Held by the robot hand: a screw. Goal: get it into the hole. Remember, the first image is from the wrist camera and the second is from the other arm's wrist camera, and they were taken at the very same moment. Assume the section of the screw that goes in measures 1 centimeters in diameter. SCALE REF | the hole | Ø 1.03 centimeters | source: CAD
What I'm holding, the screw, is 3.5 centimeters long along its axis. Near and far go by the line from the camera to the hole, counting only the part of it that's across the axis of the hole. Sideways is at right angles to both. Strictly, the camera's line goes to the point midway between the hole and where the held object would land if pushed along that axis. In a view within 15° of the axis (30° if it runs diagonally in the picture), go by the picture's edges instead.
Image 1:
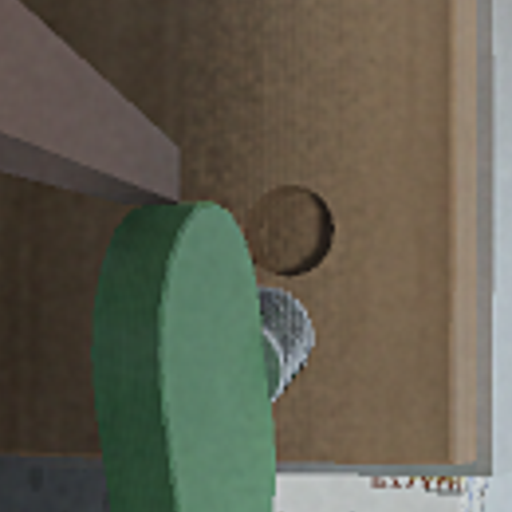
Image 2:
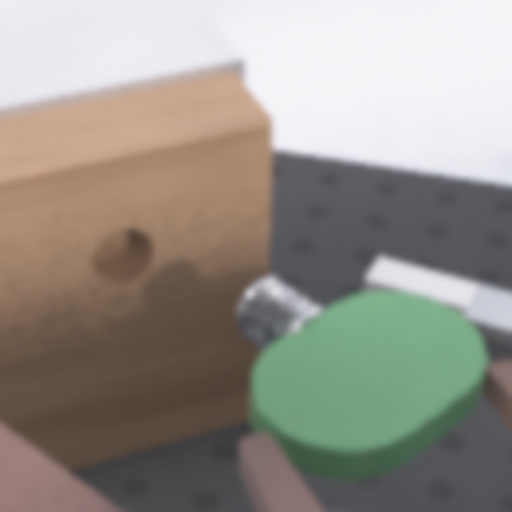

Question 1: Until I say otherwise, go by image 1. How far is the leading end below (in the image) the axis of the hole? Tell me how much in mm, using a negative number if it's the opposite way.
12.3
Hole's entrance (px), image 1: (289, 230)

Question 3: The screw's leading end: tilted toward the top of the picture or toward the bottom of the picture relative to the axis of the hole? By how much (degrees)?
Up, 20.7°
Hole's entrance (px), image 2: (123, 256)

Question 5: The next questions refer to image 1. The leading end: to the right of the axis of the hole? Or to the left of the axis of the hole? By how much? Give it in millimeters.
Right, 4.3 mm
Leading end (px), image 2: (258, 306)
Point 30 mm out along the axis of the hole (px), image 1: (209, 201)
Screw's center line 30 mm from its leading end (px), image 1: (161, 447)
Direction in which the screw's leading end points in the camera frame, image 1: [0.24, -0.27, 0.93]
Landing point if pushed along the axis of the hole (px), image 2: (194, 216)
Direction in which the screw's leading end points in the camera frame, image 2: [-0.71, -0.54, 0.45]
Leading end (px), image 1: (266, 331)
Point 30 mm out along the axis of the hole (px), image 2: (195, 369)
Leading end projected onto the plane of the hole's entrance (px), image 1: (326, 340)
